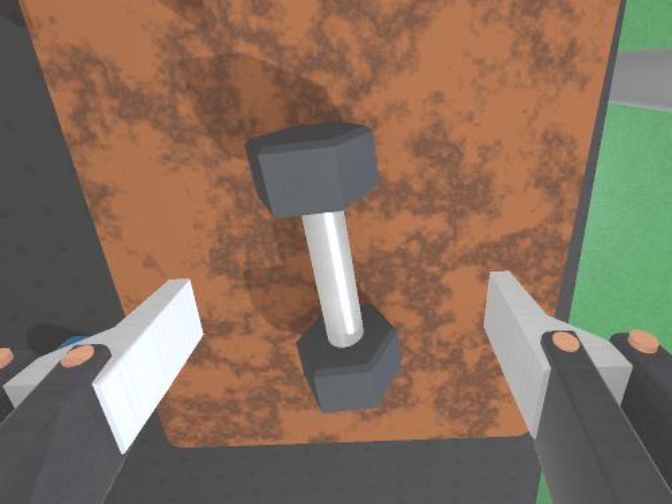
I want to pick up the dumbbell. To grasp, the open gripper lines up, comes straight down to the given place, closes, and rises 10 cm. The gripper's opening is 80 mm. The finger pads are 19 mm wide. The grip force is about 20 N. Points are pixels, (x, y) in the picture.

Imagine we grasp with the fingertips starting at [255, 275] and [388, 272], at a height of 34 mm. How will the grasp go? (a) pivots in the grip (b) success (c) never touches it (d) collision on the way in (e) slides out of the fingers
e
